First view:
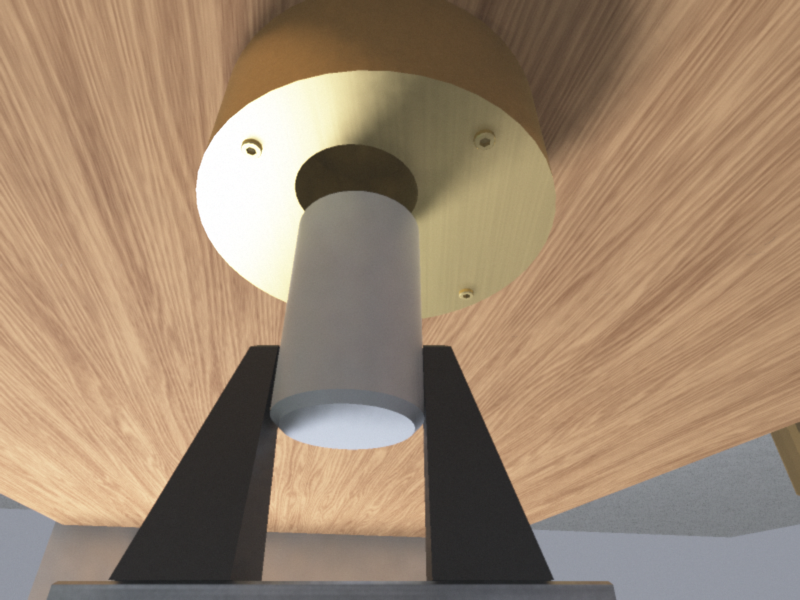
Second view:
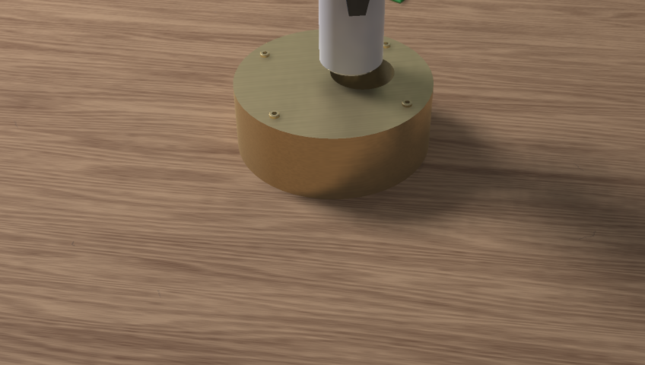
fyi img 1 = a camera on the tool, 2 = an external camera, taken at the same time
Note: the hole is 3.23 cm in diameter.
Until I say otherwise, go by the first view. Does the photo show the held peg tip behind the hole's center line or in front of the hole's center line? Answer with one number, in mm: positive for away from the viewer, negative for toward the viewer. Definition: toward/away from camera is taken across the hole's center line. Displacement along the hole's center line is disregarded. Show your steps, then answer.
The first view: tip at (359, 229), hole at (356, 194)
The second view: tip at (351, 60), hole at (362, 71)
Let g be the gap along the axis, d the offset away from the first view's camera, and s the offset to the right in the first view
s ≈ 1.4 mm
In the first view it looks 9.0 mm out along the axis: 0.7 g + 0.72 d - 0.01 s = 9.0
In the second view it looks -5.6 mm across the axis (right is positive): -1.0 d + 0.01 s = -5.6
Solving: g = 7.1 mm, d = 5.6 mm
Answer: 5.6
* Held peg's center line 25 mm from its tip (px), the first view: (354, 308)
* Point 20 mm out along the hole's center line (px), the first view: (352, 253)
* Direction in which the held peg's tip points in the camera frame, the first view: [0.00, -0.83, 0.55]
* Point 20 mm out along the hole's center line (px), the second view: (362, 36)
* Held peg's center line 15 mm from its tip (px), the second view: (351, 34)
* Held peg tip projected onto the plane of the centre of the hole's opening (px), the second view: (351, 73)
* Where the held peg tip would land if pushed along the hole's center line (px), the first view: (360, 209)

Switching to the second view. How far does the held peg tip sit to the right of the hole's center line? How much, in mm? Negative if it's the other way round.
-5.6
